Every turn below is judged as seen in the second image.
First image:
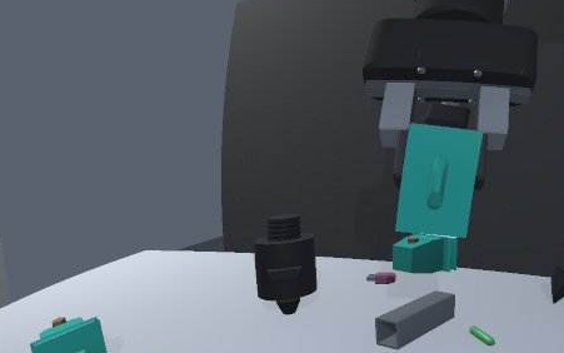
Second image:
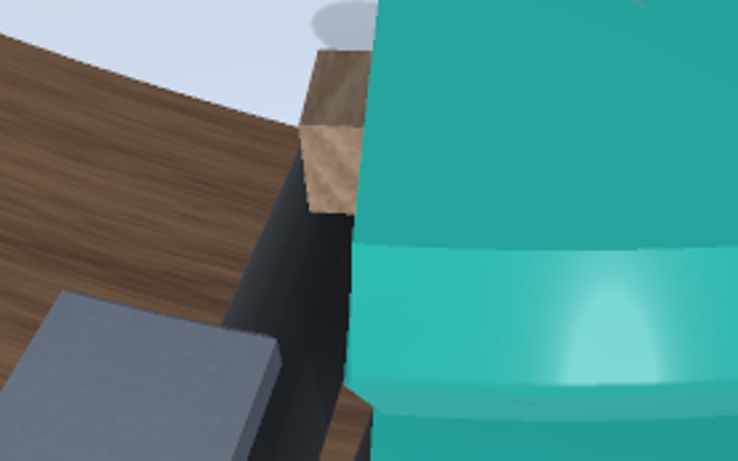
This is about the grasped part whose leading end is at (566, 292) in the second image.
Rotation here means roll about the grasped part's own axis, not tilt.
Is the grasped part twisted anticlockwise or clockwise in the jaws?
Anticlockwise
